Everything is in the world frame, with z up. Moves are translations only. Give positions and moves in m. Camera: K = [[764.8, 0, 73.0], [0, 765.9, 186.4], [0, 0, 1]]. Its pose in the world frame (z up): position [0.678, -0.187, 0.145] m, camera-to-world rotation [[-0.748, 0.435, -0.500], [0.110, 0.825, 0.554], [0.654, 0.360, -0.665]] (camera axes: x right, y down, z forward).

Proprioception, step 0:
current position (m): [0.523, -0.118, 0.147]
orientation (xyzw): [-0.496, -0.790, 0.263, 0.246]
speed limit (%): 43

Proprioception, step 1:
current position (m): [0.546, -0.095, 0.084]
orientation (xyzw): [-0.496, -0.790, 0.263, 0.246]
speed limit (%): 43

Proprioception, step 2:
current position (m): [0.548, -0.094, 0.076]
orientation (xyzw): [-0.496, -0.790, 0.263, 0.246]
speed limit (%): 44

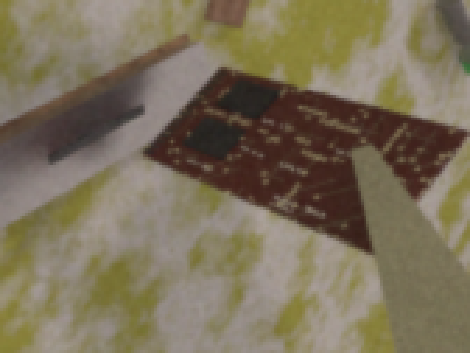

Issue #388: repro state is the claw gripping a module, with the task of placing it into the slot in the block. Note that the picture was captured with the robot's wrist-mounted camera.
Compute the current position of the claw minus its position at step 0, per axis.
[0.025, 0.024, -0.071]

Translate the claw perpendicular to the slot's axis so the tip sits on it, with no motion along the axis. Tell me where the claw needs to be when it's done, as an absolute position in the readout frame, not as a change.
[0.569, -0.096, 0.075]
